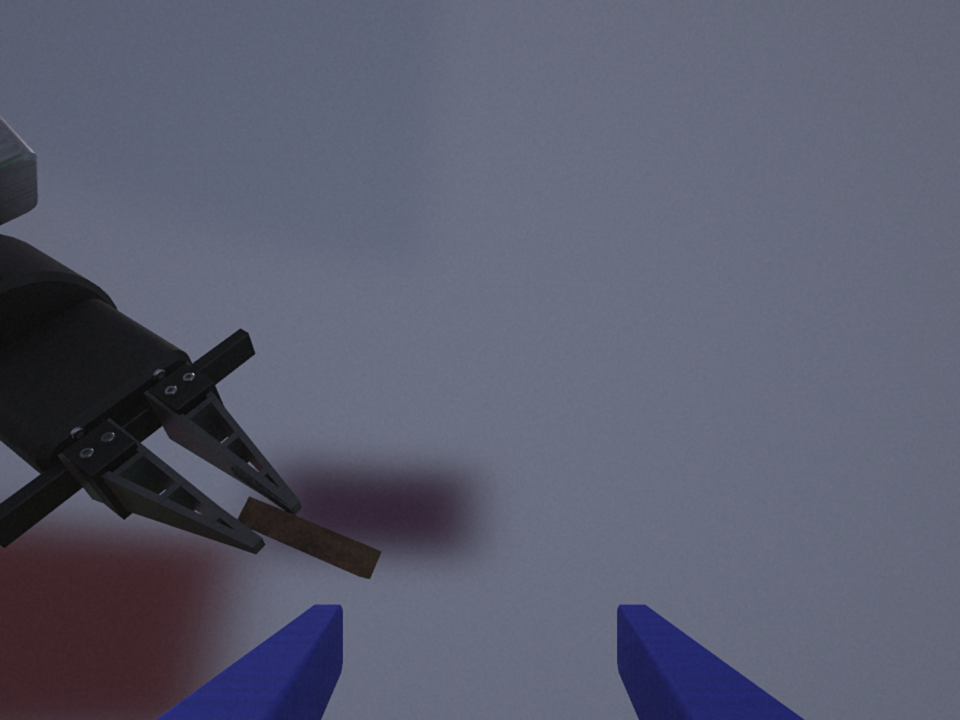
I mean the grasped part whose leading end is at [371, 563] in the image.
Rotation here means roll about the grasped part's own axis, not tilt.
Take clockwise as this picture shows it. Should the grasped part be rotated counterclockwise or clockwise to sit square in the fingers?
clockwise
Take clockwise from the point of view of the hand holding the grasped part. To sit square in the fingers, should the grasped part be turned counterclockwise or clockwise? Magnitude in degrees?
23 degrees counterclockwise
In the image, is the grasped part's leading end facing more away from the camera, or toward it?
toward
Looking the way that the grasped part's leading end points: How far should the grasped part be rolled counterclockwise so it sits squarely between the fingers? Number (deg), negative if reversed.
23
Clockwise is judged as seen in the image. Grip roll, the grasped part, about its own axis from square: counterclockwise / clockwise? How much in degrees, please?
23 degrees counterclockwise
